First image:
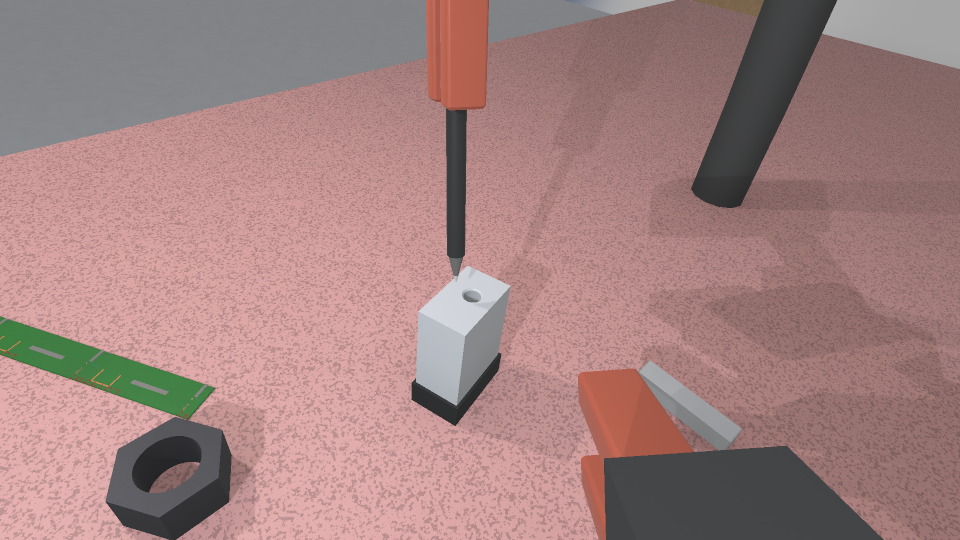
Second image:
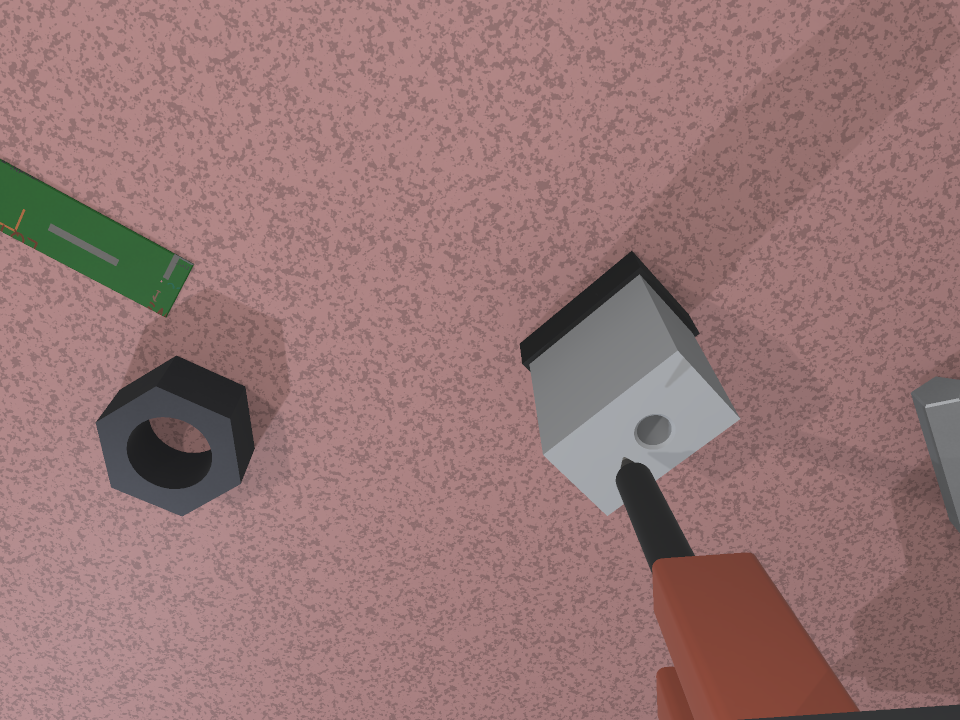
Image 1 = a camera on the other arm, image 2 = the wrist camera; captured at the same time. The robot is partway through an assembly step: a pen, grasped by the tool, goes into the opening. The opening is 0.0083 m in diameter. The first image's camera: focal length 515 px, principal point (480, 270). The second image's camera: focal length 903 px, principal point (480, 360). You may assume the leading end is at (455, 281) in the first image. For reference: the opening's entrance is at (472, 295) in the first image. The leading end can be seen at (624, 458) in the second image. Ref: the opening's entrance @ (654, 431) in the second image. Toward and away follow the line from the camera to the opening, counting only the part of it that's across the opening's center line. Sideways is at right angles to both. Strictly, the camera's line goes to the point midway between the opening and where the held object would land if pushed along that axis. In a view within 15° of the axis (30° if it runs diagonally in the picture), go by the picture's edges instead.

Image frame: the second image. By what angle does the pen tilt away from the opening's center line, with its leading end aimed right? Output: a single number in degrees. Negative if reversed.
-3

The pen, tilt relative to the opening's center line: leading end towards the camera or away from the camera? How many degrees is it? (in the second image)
12° away

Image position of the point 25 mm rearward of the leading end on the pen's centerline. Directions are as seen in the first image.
(456, 229)

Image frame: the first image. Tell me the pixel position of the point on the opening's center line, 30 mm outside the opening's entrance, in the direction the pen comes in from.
(479, 243)

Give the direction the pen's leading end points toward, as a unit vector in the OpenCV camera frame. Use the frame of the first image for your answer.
[-0.02, 0.89, 0.46]

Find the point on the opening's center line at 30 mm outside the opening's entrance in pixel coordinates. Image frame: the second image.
(682, 505)

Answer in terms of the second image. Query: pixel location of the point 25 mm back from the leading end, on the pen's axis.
(643, 500)

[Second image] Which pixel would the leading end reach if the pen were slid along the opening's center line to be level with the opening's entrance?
(617, 435)

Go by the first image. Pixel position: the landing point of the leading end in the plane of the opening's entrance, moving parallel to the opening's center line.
(454, 298)

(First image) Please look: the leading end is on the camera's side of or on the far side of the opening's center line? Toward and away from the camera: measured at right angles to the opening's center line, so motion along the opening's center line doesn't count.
camera's side
